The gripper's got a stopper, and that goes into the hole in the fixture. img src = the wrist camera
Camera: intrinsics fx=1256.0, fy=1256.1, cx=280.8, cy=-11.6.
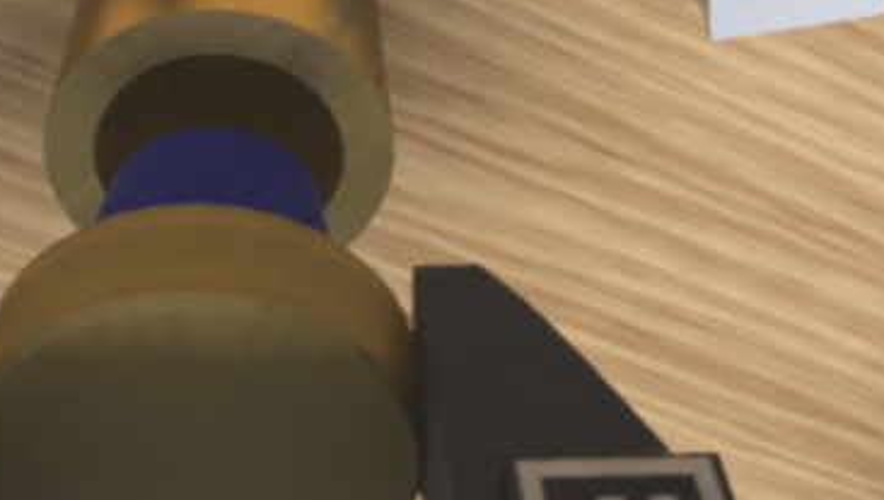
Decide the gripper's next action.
It's lined up and straight, so push it straight in.
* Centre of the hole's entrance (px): [219, 158]
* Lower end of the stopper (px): [214, 212]
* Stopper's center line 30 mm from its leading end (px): [200, 403]
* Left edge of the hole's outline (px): [93, 150]
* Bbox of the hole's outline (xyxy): [93, 53, 344, 252]
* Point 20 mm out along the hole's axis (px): [211, 264]
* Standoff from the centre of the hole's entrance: 10.8 mm
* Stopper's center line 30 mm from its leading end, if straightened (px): [200, 403]
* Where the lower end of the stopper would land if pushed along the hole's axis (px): [218, 158]
